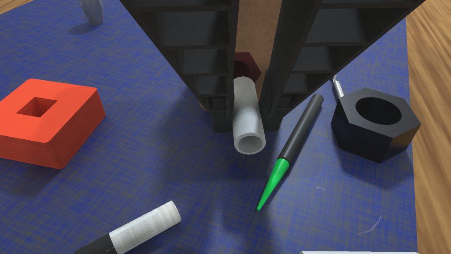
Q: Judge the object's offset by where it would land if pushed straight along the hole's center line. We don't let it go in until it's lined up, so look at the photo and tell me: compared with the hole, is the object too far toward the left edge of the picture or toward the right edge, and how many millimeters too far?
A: Toward the right edge, 3 mm
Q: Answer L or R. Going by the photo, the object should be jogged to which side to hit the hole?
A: L
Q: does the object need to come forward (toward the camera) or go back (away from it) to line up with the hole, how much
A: forward, 4 mm
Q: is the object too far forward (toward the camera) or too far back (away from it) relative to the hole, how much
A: too far back, 4 mm
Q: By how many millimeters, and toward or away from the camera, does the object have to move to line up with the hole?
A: 4 mm toward the camera.
